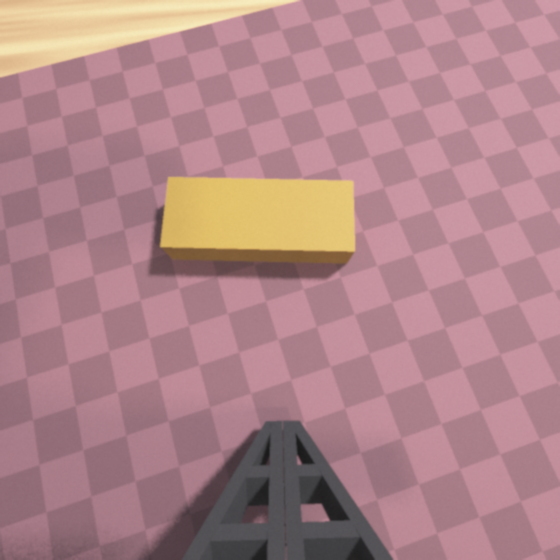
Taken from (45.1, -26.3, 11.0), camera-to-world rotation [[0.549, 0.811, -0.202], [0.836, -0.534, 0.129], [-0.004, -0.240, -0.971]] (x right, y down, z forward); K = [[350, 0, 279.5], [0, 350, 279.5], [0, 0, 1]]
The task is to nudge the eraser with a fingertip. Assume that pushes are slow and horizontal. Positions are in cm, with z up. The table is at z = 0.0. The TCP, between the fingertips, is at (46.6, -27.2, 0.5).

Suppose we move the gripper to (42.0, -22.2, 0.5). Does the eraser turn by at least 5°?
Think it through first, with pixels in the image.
The push goes from (282, 429) to (333, 212).
In the image, it goes mostly up.
The center of mass is at (260, 221).
The push's line passes right of the center of mass.
Pushing up, right of the center of mass, turns it counterclockwise.
Answer: Yes.
